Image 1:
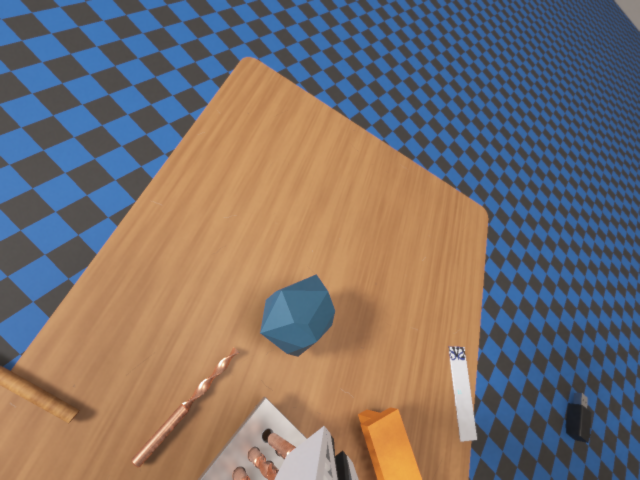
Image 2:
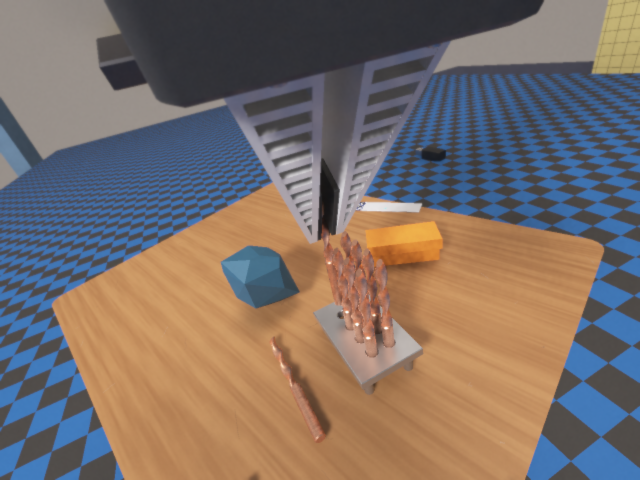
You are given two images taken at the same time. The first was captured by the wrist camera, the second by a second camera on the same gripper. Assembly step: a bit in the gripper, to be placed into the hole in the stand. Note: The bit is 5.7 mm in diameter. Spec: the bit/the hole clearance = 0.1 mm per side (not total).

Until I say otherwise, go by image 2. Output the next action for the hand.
It's lined up and straight, so push it straight in.

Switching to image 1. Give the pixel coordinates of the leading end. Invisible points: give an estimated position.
(272, 439)

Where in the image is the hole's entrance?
(267, 435)

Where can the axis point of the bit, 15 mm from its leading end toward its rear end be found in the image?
(282, 446)

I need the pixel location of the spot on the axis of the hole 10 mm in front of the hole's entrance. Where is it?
(273, 439)

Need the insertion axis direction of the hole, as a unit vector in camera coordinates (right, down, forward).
[-0.41, 0.32, 0.85]

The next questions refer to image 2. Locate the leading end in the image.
(339, 302)

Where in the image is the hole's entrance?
(342, 314)

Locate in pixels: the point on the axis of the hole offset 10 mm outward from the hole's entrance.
(339, 301)

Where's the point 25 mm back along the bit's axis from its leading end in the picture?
(331, 267)

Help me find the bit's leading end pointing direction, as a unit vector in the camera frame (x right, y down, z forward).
[0.19, 0.83, 0.52]

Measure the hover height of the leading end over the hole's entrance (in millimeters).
9.2

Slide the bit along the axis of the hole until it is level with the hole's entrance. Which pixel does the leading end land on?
(342, 314)

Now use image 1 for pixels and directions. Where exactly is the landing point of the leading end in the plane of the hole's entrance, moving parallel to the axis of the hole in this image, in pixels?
(267, 435)
